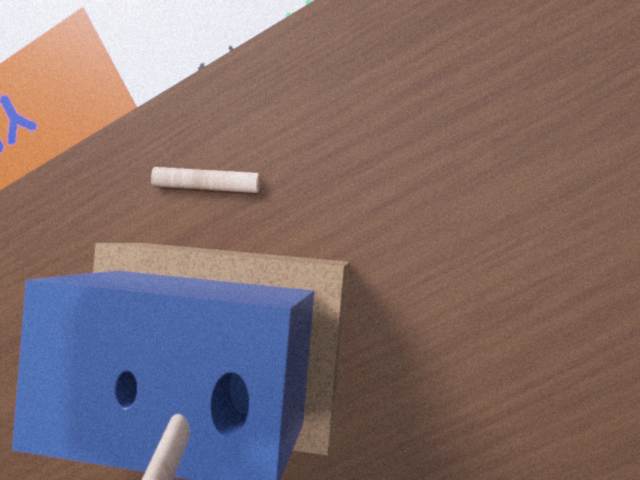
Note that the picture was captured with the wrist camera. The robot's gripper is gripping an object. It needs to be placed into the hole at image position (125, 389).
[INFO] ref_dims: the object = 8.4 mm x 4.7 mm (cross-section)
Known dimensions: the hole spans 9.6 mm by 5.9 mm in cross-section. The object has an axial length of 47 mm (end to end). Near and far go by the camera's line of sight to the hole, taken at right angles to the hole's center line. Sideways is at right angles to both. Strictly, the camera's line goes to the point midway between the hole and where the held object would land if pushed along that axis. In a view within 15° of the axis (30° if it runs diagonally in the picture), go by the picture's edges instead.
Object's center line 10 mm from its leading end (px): [165, 462]
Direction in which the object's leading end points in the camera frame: [0.00, -0.29, 0.96]
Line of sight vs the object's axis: 42°
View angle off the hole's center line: 35°

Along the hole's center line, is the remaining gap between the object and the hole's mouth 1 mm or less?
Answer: No
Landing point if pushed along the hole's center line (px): [199, 410]
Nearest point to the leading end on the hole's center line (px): [99, 405]

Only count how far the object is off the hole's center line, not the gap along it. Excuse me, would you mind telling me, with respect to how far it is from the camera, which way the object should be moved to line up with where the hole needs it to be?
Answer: Farther from the camera

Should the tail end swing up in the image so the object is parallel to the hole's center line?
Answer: Yes

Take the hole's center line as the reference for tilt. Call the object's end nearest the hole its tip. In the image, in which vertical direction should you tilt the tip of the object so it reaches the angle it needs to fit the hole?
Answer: Down

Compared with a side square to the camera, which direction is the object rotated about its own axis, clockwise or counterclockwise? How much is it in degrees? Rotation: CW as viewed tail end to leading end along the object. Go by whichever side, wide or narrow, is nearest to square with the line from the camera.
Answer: 24° counterclockwise

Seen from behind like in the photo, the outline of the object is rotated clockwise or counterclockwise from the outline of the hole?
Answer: counterclockwise

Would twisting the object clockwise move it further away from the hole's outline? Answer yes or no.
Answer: No

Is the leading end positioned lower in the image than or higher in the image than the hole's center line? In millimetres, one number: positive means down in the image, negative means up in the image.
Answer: +15.3

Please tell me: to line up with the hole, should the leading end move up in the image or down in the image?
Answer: Up
